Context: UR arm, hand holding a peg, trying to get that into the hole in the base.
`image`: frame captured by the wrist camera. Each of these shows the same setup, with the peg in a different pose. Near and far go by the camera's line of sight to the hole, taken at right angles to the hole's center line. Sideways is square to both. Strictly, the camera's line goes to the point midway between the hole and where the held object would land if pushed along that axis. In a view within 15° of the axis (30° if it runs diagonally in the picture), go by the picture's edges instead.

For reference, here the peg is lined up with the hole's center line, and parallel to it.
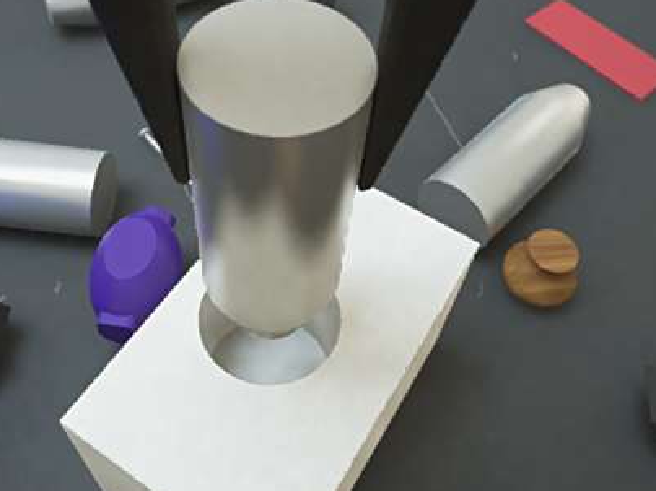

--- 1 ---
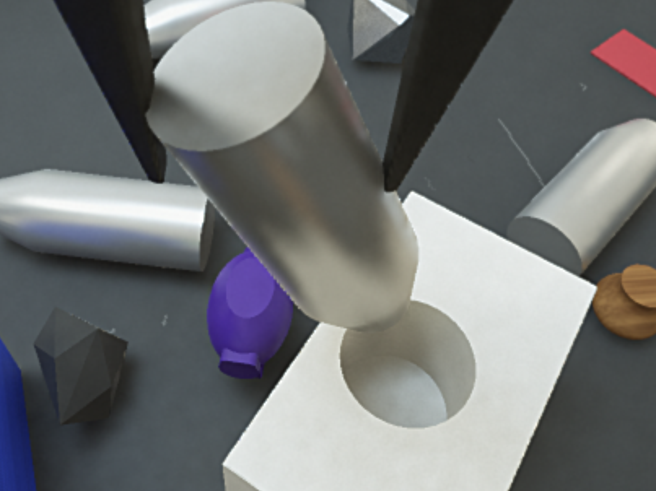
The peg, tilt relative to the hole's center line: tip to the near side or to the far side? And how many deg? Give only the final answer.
9 degrees to the far side
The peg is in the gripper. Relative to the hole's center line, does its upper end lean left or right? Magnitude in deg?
21 degrees left
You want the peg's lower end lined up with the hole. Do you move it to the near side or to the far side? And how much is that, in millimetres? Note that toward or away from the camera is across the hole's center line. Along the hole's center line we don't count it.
0.8 mm to the near side
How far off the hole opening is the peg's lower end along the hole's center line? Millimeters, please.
23.9 mm

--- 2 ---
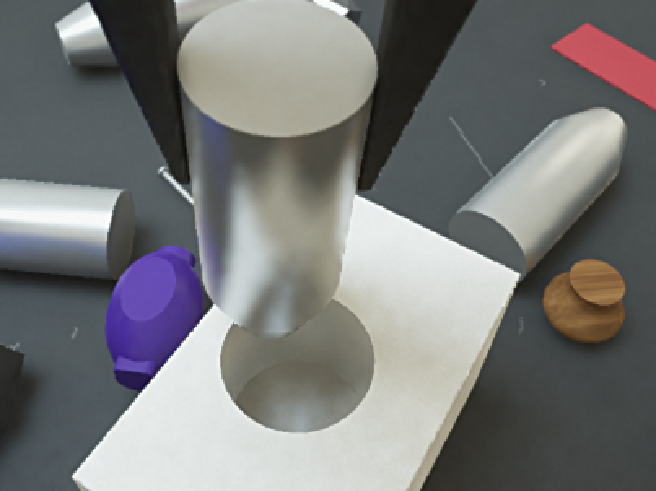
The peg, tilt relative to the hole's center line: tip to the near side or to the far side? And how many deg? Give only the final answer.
4 degrees to the far side
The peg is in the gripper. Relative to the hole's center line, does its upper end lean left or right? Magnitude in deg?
2 degrees right
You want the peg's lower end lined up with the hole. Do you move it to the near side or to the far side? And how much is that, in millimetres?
13.7 mm to the near side
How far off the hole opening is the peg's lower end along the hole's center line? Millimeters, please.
0.8 mm

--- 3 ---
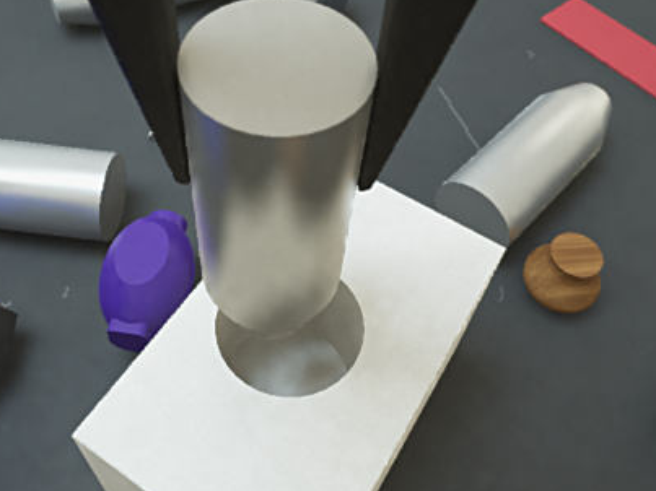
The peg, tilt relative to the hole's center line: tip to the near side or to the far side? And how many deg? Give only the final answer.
0 degrees
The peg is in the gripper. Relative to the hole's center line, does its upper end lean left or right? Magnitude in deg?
0 degrees
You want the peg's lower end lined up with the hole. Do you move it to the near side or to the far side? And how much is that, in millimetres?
4.8 mm to the near side
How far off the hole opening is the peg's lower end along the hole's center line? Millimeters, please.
0.6 mm
